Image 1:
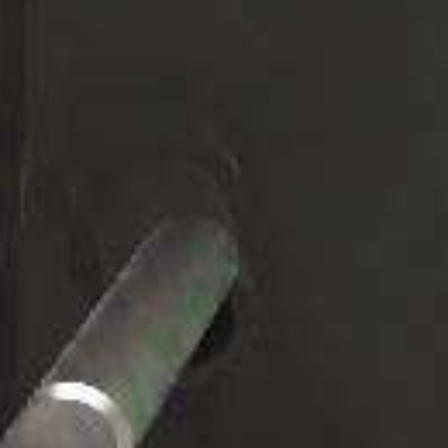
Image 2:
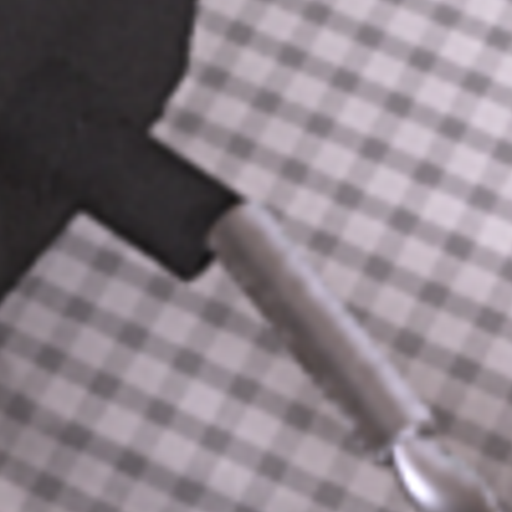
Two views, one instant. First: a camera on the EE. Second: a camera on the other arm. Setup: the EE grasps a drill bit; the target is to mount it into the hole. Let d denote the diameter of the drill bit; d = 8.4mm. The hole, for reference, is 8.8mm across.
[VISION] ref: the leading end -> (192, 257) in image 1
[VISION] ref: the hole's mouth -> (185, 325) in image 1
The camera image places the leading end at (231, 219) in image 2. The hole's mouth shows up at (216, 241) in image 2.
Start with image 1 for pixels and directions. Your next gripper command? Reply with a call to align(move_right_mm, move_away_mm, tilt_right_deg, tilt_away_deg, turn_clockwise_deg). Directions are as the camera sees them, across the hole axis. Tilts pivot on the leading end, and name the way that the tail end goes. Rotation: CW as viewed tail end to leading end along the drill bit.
align(-2.0, 7.1, 18, 10, 0)
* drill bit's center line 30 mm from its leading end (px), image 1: (96, 403)
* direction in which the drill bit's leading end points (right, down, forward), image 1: [0.33, -0.44, 0.84]
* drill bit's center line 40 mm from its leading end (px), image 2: (429, 472)
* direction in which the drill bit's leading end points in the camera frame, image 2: [-0.51, -0.76, 0.40]
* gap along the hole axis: 1.3 mm
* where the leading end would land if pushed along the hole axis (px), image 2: (222, 213)
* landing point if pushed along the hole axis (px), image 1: (190, 250)
